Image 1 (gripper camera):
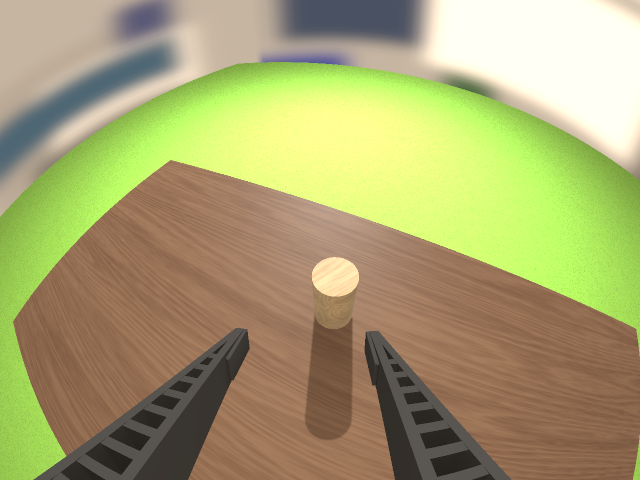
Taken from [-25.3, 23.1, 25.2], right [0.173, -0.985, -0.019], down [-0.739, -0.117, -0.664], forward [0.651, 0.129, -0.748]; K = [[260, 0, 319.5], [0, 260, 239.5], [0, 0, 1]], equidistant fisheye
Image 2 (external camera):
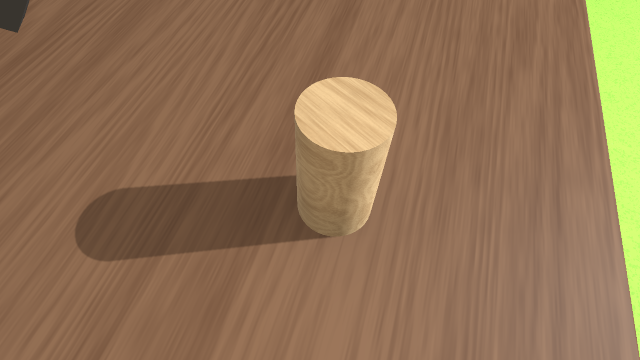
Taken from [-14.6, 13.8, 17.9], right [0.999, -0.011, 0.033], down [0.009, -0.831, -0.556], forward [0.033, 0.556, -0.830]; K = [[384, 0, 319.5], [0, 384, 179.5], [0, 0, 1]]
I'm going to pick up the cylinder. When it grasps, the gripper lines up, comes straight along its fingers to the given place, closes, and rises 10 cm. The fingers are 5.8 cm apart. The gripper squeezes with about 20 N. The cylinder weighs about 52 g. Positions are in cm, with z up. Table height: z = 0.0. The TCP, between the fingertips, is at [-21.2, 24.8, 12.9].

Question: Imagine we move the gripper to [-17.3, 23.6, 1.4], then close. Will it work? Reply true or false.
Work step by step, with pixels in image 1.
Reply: Open fingertips: [303, 344] and [364, 344]
Their height above the table: 1.4 cm
Way in: clear.
Between the pads: nothing. They close 2.4 cm short of it.
Answer: false

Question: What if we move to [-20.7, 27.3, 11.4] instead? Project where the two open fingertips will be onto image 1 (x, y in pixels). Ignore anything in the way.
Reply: [218, 329] and [316, 335]

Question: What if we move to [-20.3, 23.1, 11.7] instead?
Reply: [288, 336] and [393, 335]
